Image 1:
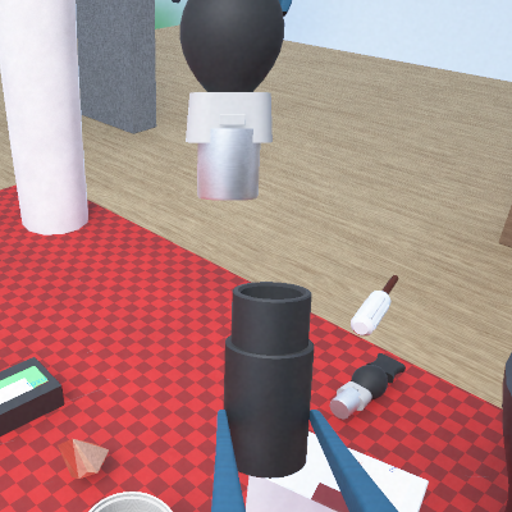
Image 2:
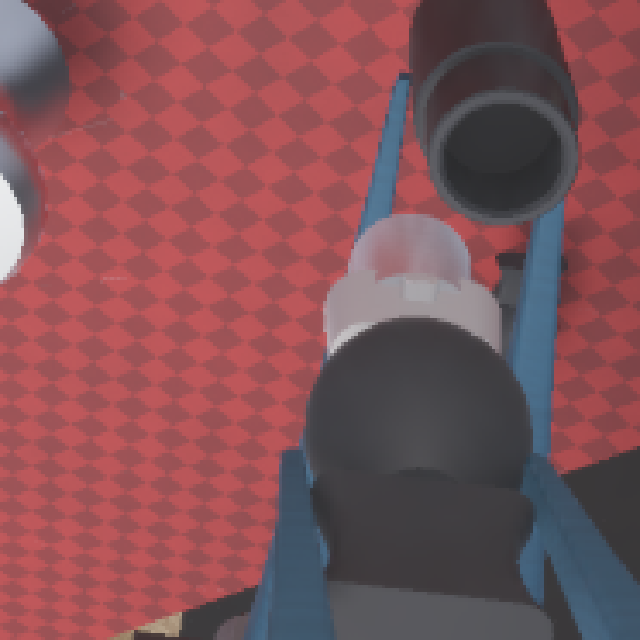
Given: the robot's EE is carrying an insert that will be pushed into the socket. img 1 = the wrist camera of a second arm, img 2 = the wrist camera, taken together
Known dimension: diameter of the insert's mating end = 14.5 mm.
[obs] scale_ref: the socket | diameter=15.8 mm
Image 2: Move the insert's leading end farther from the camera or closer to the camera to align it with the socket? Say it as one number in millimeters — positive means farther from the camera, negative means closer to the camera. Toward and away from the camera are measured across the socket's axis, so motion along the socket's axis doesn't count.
-1.6
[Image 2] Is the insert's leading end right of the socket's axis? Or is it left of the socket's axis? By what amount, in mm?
13.1 mm left
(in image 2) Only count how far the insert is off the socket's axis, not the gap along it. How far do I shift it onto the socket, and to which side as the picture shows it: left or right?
13.1 mm to the right
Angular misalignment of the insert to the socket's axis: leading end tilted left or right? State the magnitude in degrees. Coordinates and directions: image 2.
0°
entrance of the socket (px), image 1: (271, 290)
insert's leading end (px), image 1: (227, 197)
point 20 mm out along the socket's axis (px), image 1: (275, 212)
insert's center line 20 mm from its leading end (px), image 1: (229, 109)
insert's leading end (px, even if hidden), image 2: (409, 264)
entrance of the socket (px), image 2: (503, 159)
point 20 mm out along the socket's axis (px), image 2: (515, 227)
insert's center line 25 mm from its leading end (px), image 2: (414, 374)
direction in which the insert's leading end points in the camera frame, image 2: [0.12, -0.39, 0.91]
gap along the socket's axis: 24.0 mm
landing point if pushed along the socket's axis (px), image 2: (406, 180)
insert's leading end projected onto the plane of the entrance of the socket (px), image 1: (225, 295)
